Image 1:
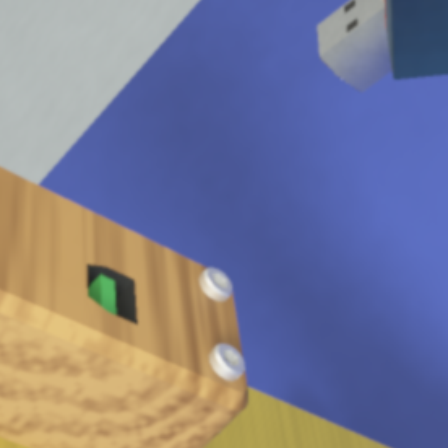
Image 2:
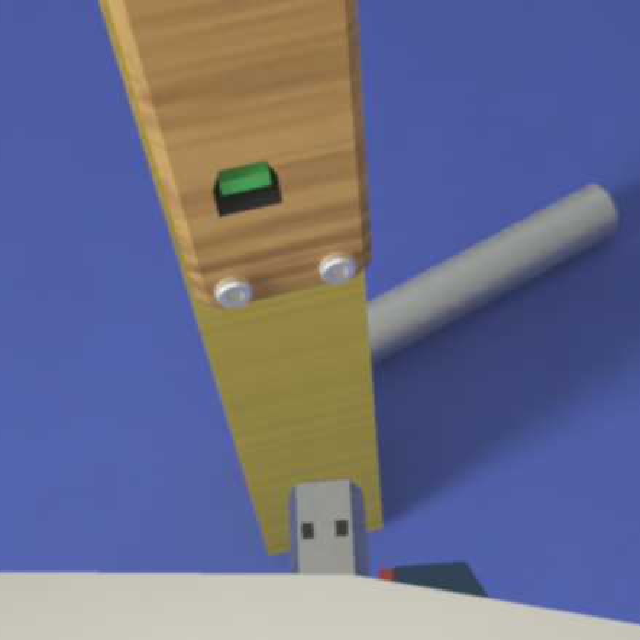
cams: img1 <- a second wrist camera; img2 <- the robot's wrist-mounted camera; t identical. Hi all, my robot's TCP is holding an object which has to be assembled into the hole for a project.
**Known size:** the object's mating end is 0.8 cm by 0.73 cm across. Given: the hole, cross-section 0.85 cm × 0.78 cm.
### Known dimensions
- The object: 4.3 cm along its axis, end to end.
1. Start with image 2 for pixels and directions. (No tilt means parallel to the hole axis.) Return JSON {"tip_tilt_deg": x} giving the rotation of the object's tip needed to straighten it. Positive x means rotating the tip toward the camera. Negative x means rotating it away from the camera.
{"tip_tilt_deg": -3}

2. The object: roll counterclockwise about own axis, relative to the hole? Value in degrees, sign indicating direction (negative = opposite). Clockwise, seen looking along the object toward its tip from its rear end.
1

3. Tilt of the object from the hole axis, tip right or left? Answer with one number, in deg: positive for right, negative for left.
11
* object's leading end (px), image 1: [337, 56]
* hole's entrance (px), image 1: [112, 290]
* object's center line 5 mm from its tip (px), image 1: [367, 34]
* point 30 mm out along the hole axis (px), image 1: [260, 136]
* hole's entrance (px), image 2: [246, 188]
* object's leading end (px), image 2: [325, 493]
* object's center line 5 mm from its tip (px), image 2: [327, 536]
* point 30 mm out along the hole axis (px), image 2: [297, 382]
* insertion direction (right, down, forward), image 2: [-0.24, -0.87, 0.44]
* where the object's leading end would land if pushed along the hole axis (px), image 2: [245, 188]
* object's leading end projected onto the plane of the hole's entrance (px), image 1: [112, 291]

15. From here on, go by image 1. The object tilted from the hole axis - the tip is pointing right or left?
left

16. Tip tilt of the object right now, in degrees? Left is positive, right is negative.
+8°

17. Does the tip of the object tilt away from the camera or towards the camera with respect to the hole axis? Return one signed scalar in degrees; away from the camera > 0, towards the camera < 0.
8

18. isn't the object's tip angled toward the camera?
no
